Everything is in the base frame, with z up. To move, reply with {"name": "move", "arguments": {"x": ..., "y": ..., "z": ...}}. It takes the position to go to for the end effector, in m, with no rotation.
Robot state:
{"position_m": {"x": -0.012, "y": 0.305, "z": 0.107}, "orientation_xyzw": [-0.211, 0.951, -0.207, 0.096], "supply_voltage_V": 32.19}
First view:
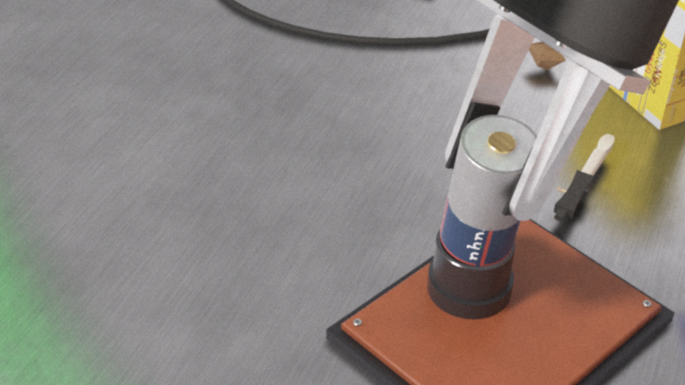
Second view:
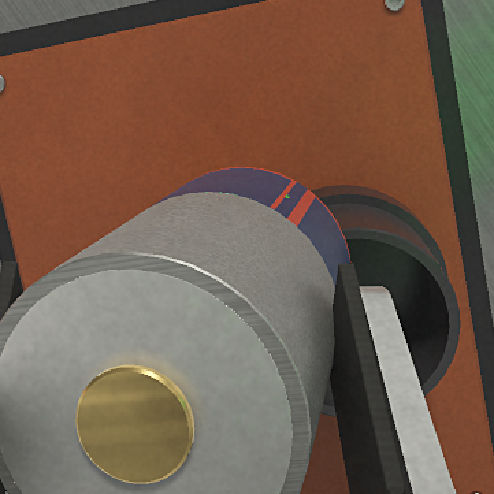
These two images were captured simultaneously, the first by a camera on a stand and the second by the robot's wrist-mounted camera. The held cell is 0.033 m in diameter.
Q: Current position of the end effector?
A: {"x": -0.012, "y": 0.305, "z": 0.107}
